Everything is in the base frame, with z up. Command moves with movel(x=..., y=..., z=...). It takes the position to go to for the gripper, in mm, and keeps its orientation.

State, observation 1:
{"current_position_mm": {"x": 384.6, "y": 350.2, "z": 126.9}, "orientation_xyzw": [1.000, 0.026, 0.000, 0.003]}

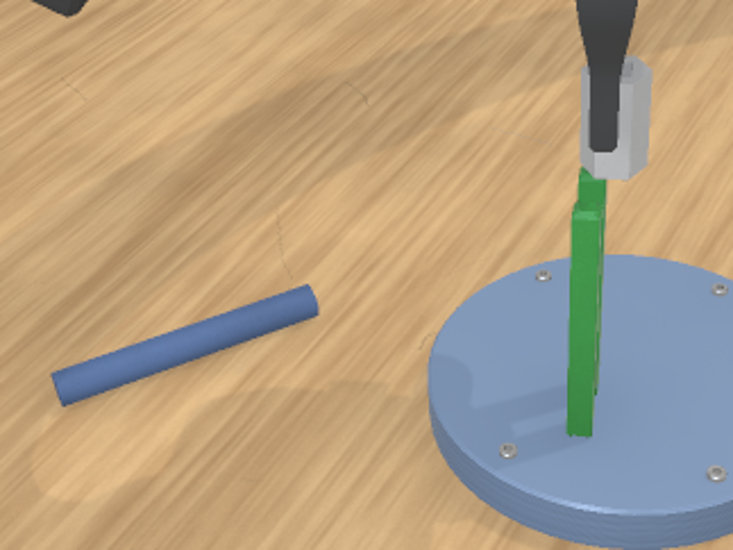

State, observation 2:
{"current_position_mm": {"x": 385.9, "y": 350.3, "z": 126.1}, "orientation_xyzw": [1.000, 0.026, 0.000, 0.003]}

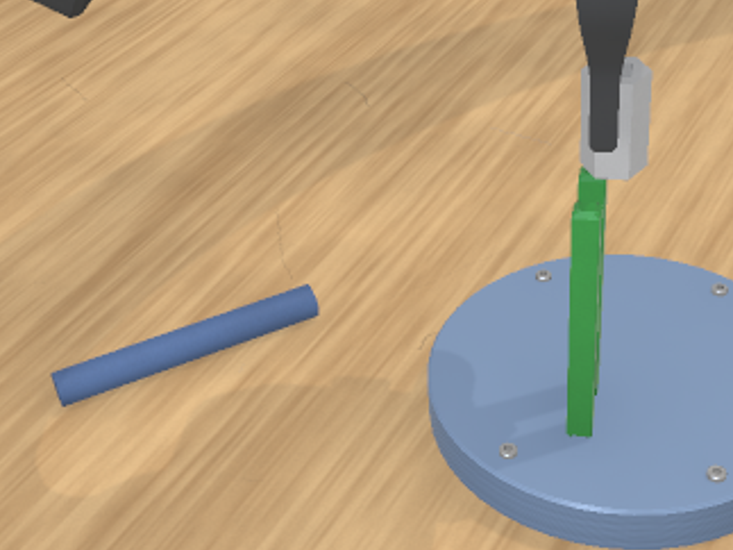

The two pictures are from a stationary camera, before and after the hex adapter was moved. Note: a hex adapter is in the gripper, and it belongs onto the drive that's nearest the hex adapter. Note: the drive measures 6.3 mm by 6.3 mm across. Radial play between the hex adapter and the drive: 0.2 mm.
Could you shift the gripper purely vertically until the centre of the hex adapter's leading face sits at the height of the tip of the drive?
movel(x=385.9, y=350.3, z=124.1)
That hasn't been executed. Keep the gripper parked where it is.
movel(x=385.9, y=350.3, z=126.1)
